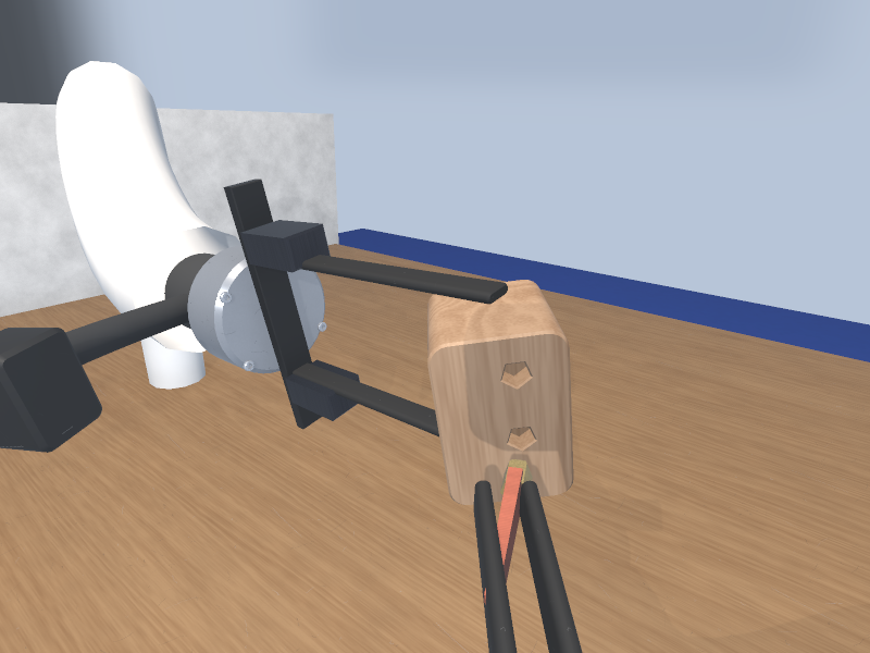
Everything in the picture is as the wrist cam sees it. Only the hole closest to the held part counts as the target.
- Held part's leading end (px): (519, 466)
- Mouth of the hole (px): (521, 438)
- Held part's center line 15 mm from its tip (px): (510, 509)
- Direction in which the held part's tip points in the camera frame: [0.28, -0.45, 0.85]
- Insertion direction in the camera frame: [-0.01, -0.43, 0.90]
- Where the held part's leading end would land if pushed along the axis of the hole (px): (513, 444)
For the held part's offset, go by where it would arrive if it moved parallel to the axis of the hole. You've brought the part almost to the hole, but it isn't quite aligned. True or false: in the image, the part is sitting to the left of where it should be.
True
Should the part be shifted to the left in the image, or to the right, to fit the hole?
It should be shifted to the right.
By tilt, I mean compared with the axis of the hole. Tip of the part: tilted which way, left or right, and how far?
17° to the right
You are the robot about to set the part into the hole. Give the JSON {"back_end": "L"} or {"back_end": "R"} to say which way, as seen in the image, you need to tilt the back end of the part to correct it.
{"back_end": "R"}
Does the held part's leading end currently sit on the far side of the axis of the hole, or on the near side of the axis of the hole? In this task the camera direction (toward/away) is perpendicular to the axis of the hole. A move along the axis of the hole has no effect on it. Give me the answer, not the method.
Far side
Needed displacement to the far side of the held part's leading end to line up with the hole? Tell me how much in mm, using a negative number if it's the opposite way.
-1.5
